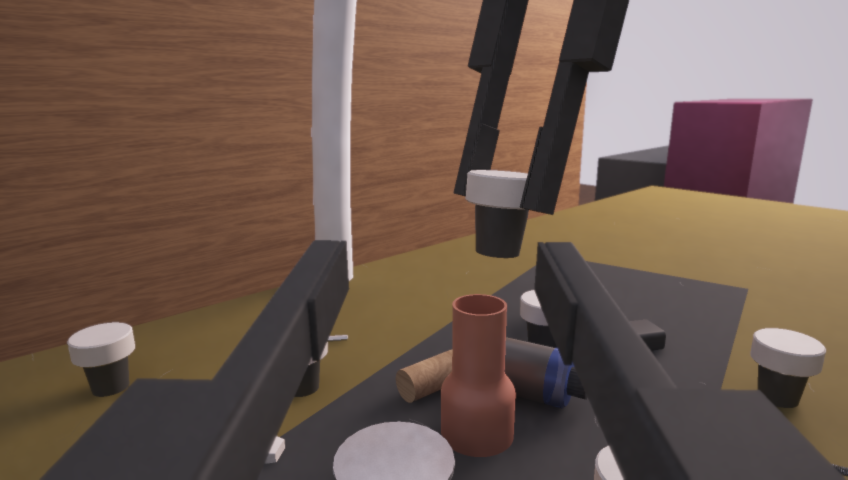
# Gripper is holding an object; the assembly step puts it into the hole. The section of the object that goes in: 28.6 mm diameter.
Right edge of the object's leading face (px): (519, 254)
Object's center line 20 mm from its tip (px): (500, 217)
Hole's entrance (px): (479, 304)
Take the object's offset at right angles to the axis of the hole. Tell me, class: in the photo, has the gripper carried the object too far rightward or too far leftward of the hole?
It has carried it too far rightward.
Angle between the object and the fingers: 12°
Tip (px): (497, 252)
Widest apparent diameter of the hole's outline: 49 px
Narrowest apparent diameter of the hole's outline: 19 px
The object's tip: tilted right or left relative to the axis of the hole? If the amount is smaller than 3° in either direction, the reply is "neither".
Left
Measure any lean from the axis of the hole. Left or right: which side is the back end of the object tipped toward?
Right
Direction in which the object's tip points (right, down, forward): [-0.07, 0.97, 0.21]
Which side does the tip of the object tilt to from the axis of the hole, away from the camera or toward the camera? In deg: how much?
Toward, 4°
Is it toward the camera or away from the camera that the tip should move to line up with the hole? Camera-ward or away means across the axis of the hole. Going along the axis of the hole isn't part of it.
Away
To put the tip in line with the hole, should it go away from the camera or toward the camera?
Away
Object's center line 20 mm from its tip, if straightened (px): (498, 217)
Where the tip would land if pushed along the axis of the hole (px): (495, 309)
